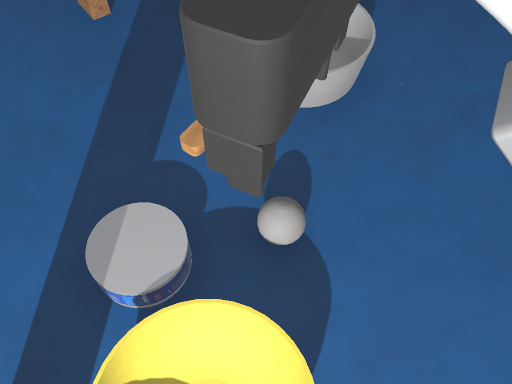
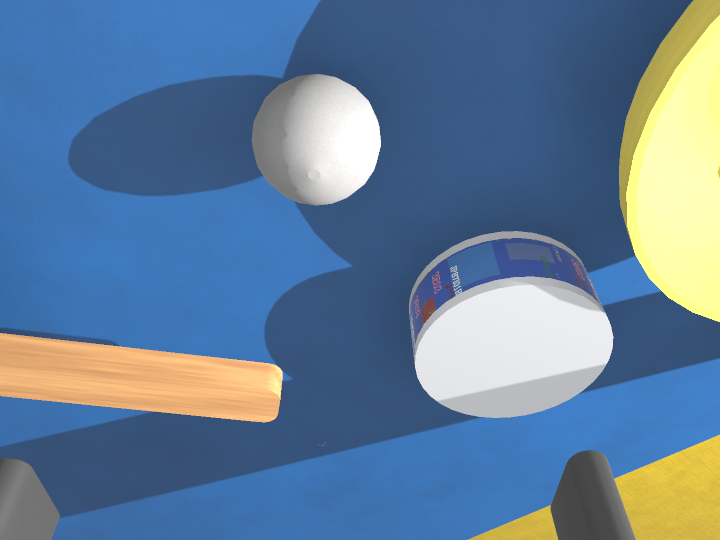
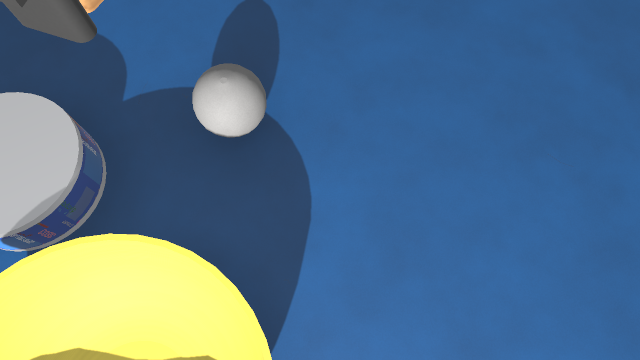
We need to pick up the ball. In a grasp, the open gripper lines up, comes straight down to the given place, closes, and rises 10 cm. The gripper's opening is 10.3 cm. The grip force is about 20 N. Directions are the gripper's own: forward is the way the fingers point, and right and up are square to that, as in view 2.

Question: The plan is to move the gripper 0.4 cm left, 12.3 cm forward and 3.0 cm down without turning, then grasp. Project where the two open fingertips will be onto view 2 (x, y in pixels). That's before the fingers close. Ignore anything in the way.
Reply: (179, 238) and (450, 236)

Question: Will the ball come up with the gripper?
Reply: No

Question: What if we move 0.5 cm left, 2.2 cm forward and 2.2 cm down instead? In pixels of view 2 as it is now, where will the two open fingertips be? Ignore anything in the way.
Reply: (87, 458) and (497, 452)
